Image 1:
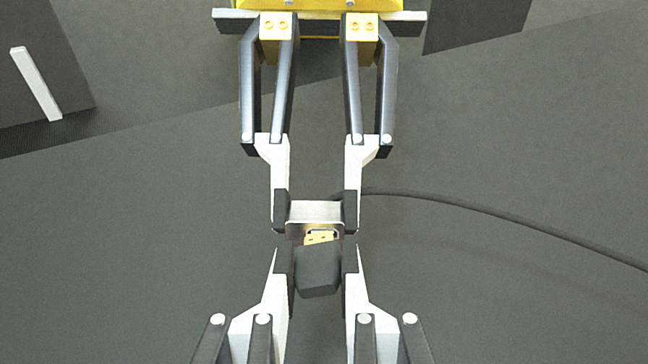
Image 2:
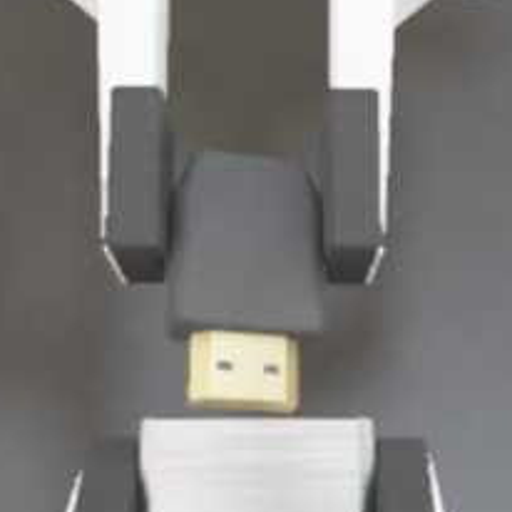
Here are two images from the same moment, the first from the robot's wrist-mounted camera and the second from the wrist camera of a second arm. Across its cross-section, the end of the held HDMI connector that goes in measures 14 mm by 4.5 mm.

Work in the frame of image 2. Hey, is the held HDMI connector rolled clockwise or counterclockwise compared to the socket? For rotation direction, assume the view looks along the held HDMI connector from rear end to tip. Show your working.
Across its tip, its midline runs from (189, 401) to (296, 408)
Matched to the socket, that would run from (188, 405) to (298, 404)
So it's rolled about 16° counterclockwise
Answer: counterclockwise
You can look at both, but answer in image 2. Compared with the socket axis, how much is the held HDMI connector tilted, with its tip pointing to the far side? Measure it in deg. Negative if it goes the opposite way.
-10
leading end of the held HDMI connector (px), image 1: (318, 235)
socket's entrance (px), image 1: (322, 233)
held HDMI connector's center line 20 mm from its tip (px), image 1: (317, 267)
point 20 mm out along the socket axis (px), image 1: (321, 258)
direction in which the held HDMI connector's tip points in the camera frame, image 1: [0.00, -0.60, 0.80]
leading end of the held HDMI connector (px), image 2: (243, 404)
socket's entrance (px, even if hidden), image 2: (228, 421)
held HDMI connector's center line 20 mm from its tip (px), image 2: (245, 258)
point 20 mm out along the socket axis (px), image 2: (230, 266)
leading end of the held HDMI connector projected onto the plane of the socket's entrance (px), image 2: (243, 421)
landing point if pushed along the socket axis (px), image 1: (318, 233)
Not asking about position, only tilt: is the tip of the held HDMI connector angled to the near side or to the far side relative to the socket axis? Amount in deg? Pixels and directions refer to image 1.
10 degrees to the near side
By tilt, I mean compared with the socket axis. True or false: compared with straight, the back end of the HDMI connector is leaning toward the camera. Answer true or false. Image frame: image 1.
false
